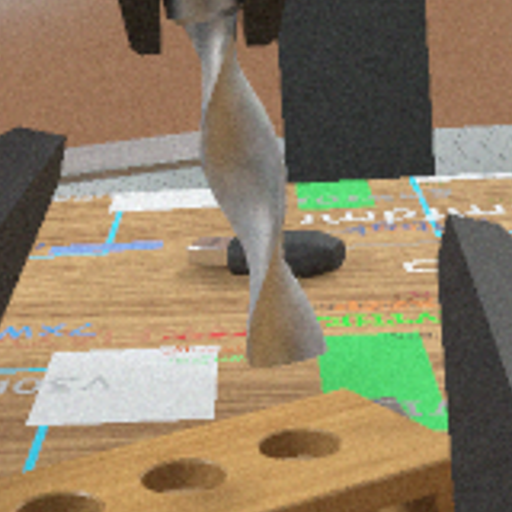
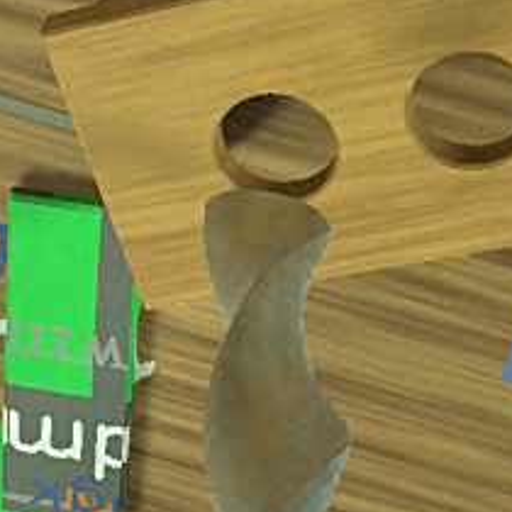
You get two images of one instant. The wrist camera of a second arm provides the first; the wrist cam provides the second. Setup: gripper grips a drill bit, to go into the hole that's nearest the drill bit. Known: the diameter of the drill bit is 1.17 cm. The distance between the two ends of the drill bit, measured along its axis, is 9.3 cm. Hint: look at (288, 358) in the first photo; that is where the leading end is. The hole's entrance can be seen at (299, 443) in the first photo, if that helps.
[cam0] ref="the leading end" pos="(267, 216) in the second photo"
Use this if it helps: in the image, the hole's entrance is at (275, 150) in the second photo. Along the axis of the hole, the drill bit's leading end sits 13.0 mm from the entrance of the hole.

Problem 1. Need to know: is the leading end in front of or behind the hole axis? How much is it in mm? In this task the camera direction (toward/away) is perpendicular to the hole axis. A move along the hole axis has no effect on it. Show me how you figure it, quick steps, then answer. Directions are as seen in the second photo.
The second photo: leading end at (267, 216), hole at (275, 150)
The first photo: leading end at (288, 358), hole at (299, 443)
Let g be the gap along the axis, d the offset away from the second photo's camera, and s the offset to the right in the second photo
s ≈ 0.8 mm
In the second photo it looks 6.0 mm out along the axis: 0.51 g + 0.86 d = 6.0
In the first photo it looks 11.9 mm out along the axis: 0.93 g + 0.36 d - 0.02 s = 11.9
Solving: g = 13.1 mm, d = -0.8 mm
Final answer: In front, 0.8 mm
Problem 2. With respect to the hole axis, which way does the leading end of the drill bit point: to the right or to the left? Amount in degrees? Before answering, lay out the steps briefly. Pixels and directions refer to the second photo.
Leading end at (267, 216)
30 mm back along its center line: (277, 425)
If it were straight, that would be at (216, 414)
The difference has a component of 61.5 px to the right
At about 12.73 px/mm, that's 61.5 / 12.73 = 4.8 mm
Its back end leans asin(4.8 / 30) = 9° that way, so its leading end points to the left
Final answer: Left, 9 deg
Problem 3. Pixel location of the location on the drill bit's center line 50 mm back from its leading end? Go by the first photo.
(209, 23)
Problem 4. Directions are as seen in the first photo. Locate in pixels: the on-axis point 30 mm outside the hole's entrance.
(286, 241)
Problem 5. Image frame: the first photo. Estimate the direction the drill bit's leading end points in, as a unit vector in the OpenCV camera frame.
[0.23, 0.97, 0.07]
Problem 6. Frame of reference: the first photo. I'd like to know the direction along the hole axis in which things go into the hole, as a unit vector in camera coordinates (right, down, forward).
[0.07, 0.99, 0.07]
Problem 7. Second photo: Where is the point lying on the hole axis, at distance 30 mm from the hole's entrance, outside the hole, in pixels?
(229, 325)
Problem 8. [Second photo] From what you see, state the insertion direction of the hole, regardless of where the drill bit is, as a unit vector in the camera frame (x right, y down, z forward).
[0.18, -0.56, 0.81]
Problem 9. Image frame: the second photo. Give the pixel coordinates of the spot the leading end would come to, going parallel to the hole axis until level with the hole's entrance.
(285, 146)
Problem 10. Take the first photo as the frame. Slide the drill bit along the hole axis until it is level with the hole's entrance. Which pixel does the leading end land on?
(294, 446)
